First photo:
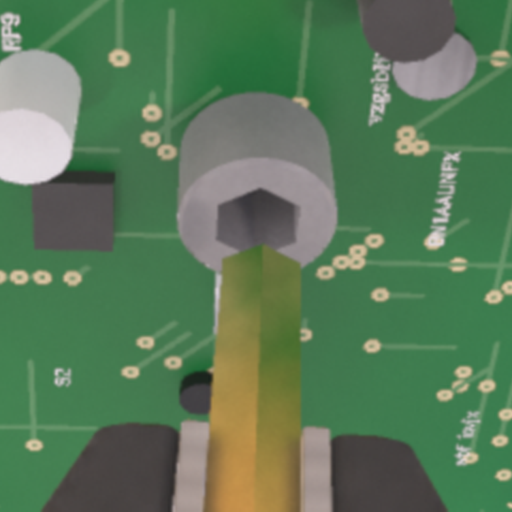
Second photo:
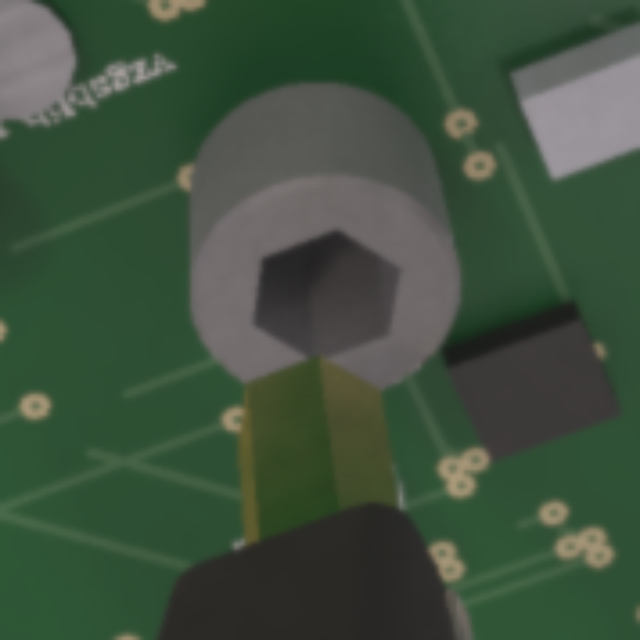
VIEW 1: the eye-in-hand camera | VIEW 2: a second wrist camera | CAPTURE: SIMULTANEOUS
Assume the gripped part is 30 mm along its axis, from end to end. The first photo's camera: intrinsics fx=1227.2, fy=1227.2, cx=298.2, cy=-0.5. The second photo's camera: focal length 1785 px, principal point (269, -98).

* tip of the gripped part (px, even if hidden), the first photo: (260, 273)
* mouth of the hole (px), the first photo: (257, 223)
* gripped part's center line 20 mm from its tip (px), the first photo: (251, 496)
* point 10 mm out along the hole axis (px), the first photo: (261, 312)
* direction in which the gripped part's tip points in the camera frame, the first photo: [0.00, -0.52, 0.85]
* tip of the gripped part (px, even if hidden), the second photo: (307, 409)
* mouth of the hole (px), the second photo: (326, 297)
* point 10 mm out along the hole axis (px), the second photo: (342, 434)
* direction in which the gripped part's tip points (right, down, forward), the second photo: [-0.06, -0.44, 0.89]
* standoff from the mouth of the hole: 7.4 mm
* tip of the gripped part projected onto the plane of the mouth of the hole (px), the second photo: (298, 309)
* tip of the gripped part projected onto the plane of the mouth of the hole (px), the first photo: (257, 209)
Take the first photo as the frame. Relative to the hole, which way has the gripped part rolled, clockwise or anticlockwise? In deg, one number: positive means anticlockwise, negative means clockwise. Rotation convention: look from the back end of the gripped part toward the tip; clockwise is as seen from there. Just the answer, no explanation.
0
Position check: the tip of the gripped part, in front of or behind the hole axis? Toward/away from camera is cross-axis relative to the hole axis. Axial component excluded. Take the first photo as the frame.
in front
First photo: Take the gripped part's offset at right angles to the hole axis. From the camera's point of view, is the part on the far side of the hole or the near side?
The near side
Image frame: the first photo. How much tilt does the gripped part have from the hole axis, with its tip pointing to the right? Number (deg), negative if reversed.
3
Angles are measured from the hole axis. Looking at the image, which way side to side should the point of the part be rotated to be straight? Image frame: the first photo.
Left
